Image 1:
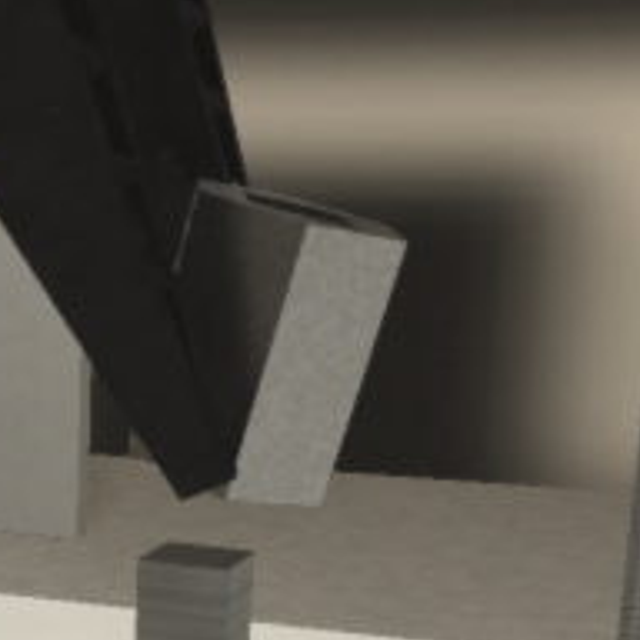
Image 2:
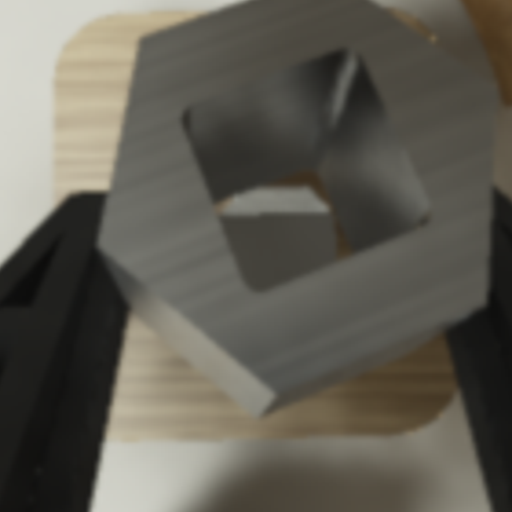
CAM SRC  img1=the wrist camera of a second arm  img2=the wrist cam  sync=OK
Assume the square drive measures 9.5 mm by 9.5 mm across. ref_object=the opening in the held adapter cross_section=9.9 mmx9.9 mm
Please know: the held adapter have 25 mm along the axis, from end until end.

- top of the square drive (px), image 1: (196, 555)
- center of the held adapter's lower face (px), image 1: (222, 465)
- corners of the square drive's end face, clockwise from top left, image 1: (135, 559), (168, 541), (256, 551), (228, 570)
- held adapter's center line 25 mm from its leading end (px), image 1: (297, 211)
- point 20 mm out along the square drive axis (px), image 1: (205, 354)
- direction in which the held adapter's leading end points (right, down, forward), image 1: [-0.23, 0.90, 0.36]
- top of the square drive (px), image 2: (276, 274)
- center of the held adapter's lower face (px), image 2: (278, 255)
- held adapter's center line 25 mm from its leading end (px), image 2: (304, 165)
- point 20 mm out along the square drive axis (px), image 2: (275, 310)
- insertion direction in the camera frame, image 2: [0.02, 0.17, 0.99]
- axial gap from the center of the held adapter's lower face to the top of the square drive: 9.3 mm
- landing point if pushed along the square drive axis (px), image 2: (278, 244)
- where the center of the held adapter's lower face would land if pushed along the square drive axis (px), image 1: (218, 558)

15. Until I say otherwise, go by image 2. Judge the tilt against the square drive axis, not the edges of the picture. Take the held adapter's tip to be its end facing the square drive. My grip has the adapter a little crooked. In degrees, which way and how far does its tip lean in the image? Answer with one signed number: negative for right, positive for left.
3°

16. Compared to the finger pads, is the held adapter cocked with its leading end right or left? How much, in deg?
left, 3°

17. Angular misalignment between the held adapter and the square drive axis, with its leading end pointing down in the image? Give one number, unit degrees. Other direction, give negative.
+15

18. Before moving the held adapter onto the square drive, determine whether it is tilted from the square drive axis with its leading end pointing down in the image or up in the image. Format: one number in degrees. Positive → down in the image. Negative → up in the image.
+15

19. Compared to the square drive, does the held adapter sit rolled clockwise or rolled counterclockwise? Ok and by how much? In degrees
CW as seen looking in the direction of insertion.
counterclockwise, 20°

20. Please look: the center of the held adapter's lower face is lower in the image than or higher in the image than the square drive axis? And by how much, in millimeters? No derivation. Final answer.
higher, 2.3 mm

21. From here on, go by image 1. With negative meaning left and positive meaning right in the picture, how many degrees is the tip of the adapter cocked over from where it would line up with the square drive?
-13°
